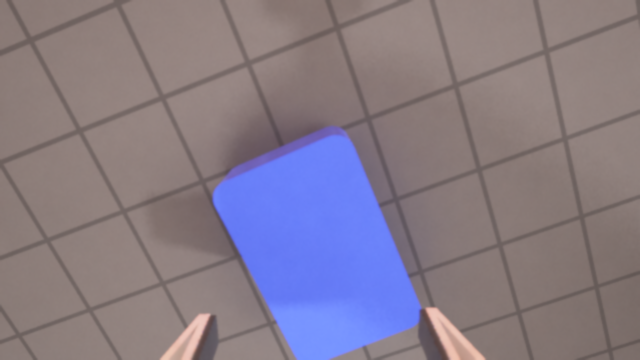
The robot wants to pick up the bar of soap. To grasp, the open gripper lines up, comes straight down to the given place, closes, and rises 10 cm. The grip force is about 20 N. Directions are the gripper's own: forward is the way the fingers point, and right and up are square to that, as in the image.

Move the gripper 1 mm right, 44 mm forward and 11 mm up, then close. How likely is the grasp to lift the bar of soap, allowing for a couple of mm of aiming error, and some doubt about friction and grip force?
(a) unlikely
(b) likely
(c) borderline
c

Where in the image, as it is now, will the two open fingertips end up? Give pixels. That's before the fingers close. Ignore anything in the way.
(243, 238) and (394, 234)
